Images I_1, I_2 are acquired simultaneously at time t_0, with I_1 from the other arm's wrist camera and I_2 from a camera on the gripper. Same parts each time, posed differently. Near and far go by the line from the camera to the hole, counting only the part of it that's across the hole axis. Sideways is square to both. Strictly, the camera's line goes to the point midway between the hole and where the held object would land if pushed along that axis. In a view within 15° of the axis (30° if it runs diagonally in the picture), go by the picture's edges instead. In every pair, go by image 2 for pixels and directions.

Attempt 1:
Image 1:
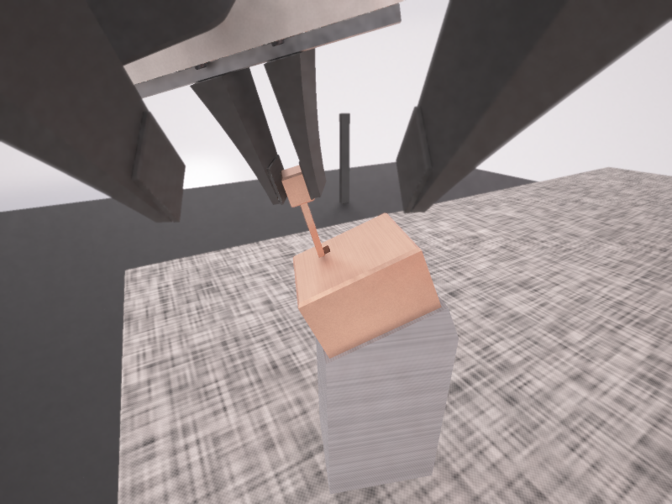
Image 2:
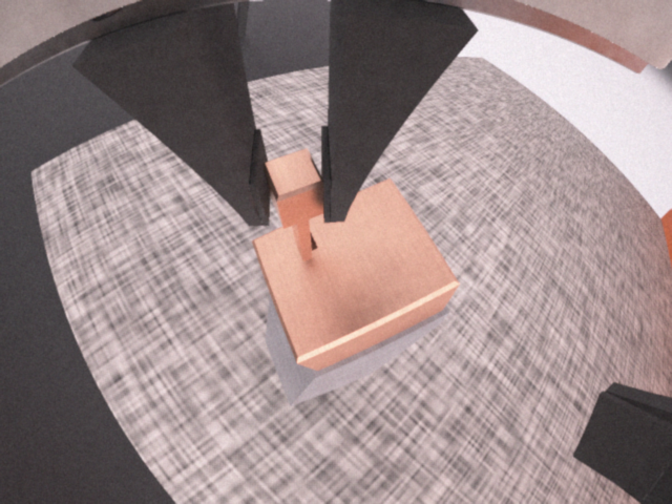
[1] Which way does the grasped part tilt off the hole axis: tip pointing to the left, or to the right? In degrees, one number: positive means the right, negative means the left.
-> -7
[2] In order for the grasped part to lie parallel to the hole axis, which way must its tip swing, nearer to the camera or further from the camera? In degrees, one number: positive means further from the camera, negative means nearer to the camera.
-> -8
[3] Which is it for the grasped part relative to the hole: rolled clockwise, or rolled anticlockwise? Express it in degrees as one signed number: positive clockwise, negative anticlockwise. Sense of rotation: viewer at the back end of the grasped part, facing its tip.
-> 0
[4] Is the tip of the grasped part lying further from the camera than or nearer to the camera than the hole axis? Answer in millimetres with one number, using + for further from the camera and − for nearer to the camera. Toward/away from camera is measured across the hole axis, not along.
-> -3.9
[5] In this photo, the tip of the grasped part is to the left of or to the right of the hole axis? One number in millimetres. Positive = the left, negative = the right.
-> 3.6

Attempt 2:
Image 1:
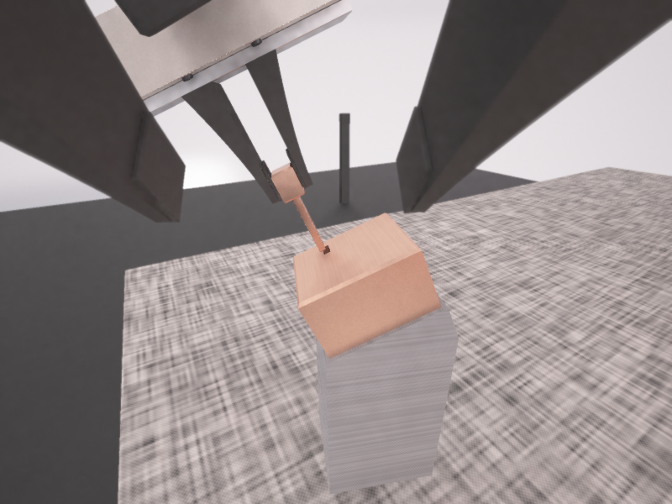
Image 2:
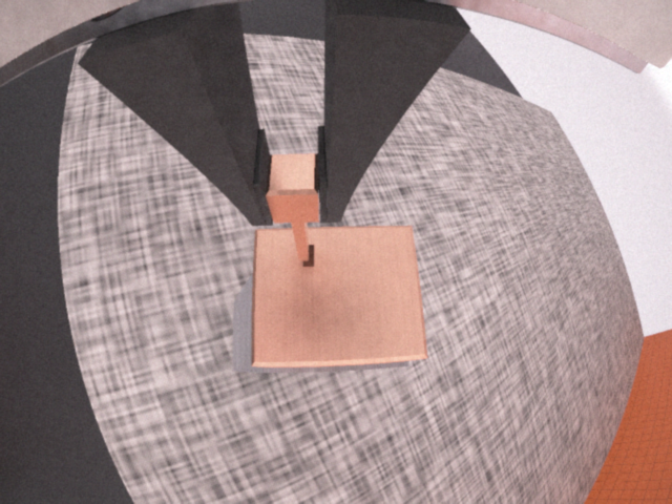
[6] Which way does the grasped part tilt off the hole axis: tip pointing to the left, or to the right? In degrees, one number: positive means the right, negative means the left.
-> 0
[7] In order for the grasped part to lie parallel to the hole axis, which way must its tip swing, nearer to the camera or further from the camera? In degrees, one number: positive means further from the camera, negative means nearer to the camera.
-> 0
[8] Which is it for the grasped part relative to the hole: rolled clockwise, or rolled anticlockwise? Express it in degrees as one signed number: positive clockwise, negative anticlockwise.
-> 1
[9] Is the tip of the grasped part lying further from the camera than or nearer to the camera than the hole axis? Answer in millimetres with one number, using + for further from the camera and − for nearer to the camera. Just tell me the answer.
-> 1.7
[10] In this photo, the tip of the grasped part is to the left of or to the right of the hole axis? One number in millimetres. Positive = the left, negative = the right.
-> 1.6

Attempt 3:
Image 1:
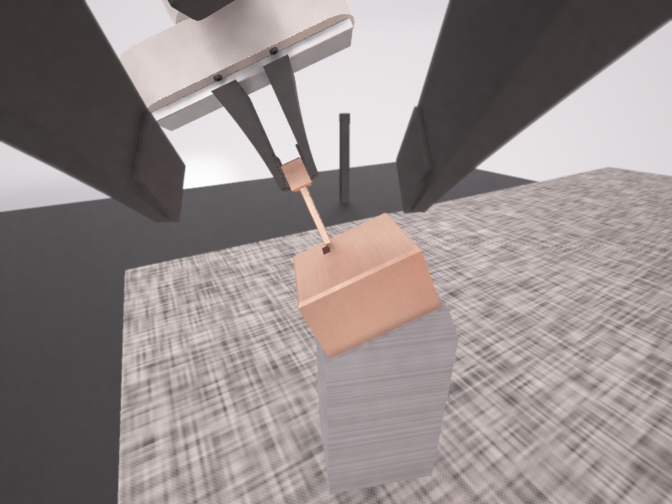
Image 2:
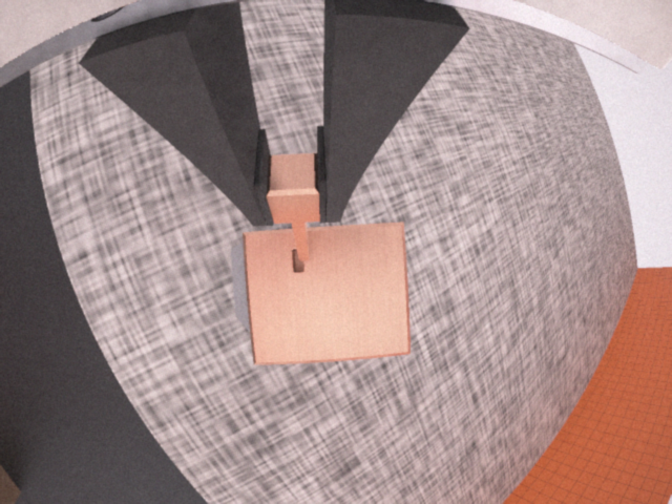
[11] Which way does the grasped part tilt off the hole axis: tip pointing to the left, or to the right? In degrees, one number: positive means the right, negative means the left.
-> 0
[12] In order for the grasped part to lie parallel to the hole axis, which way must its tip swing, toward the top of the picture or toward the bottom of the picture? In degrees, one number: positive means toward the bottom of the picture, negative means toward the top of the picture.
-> -19
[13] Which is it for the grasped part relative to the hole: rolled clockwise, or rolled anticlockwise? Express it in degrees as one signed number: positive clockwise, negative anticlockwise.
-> 1
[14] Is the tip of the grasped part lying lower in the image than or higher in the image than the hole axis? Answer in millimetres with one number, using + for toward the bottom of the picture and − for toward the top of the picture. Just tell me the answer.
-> -4.0
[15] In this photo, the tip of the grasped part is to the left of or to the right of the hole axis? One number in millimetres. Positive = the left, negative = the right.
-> -2.5
